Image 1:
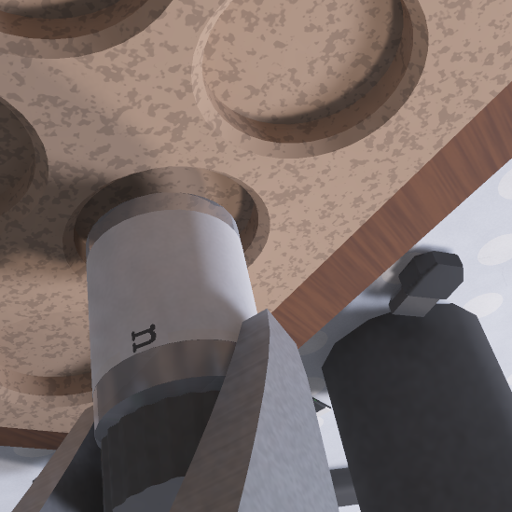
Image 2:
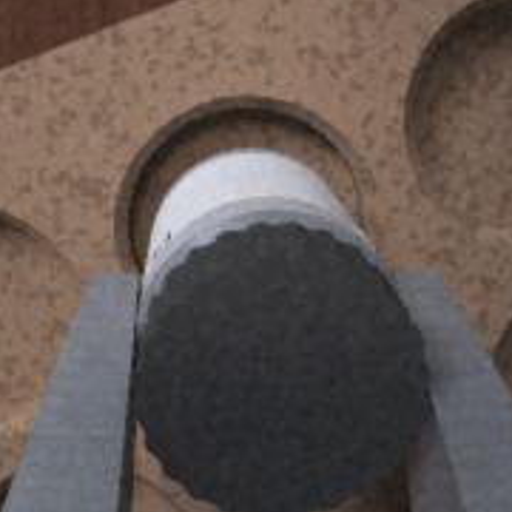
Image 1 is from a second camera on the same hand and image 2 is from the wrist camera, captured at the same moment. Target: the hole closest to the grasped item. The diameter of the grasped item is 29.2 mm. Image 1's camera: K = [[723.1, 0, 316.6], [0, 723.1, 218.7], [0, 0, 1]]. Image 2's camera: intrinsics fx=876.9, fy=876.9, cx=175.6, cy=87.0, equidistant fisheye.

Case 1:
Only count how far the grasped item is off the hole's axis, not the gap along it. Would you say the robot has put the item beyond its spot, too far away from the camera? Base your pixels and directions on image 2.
Yes
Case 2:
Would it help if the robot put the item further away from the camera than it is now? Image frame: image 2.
No
